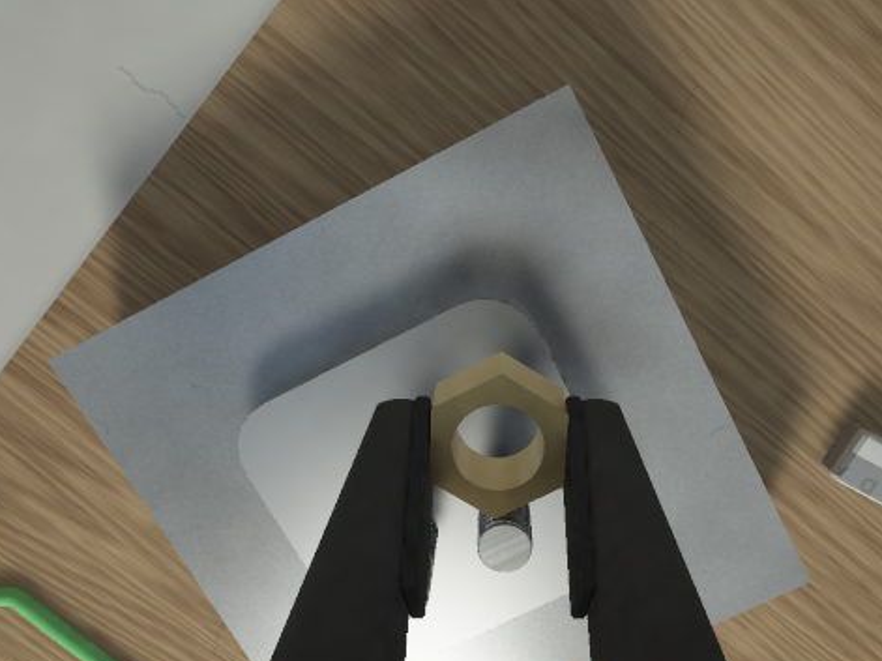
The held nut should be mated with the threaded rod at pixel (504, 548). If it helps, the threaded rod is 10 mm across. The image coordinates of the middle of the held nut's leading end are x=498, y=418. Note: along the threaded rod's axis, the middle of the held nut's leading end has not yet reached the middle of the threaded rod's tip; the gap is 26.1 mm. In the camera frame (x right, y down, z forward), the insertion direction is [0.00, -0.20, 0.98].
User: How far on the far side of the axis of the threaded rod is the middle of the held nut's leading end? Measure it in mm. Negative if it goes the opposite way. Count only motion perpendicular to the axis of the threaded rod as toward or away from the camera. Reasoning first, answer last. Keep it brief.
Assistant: Leading end at x=498, y=418, threaded rod at x=504, y=548
Gap along the axis ≈ 26.1 mm
Pushed straight on, it lands at x=497, y=354
Its miss has a component of 193.6 px closer to the camera
Scale that way ≈ 5.48 px/mm
Offset = 193.6 / 5.48 = 35.3 mm
So: -35.3

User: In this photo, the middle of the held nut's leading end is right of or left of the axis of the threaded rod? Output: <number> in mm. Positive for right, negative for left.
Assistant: -0.7

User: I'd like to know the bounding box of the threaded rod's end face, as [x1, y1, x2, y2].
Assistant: [477, 523, 532, 573]

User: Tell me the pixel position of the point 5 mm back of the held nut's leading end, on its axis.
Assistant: x=498, y=435

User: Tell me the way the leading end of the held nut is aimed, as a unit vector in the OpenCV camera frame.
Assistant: [0.00, -0.20, 0.98]

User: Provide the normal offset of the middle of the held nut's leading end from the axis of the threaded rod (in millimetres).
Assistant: 35.3 mm
